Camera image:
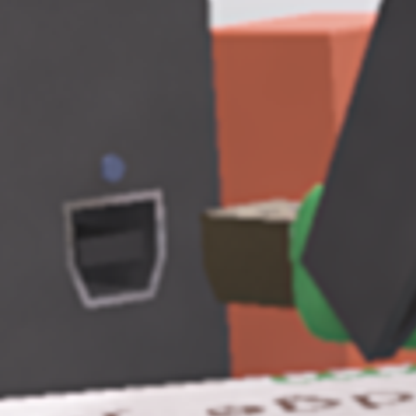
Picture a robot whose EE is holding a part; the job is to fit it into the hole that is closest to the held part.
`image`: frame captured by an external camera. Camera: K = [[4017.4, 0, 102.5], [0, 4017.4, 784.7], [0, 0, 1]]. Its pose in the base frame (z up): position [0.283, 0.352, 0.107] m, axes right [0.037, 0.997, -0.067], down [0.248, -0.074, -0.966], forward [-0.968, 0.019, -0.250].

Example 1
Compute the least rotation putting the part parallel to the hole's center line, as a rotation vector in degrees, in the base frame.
[0, 0, -7]

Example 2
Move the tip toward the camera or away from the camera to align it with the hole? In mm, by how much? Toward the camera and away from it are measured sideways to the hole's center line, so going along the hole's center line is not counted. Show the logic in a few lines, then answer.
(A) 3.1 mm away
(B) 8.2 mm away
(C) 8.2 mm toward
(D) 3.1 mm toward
Tip at (238, 252), hole at (116, 249)
Gap along the axis ≈ 13.4 mm
Pushed straight in, it lands at (149, 241)
Its miss has a component of 31.6 px away from the camera
Scale that way ≈ 10.18 px/mm
Offset = 31.6 / 10.18 = 3.1 mm
Answer: D

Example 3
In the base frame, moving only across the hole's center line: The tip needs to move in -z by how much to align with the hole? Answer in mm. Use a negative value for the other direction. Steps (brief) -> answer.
Move down in the image ≈ 1.0 mm, along [0.11, -0.19, -0.97]
Move away from the camera ≈ -3.1 mm, along [-0.48, 0.85, -0.22]
z: 1.0 × -0.97 + -3.1 × -0.22 = -0.3 mm
Answer: +0.3

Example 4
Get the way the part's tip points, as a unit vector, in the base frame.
[-0.80, -0.60, 0.00]

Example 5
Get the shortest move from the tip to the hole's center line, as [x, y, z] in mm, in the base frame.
[1.6, -2.8, -0.3]

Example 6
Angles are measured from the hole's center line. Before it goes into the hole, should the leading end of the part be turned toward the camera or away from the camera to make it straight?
away

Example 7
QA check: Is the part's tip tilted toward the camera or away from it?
The tip is tilted 7° toward the camera.

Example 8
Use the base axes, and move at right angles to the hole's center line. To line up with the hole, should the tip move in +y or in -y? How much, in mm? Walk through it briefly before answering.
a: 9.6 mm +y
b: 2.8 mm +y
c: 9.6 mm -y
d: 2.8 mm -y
Move down in the image ≈ 1.0 mm, along [0.11, -0.19, -0.97]
Move away from the camera ≈ -3.1 mm, along [-0.48, 0.85, -0.22]
y: 1.0 × -0.19 + -3.1 × 0.85 = -2.8 mm
Answer: d
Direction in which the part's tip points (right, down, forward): [-0.62, -0.15, 0.77]
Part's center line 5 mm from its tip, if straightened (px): (273, 256)
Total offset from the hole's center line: 3.3 mm
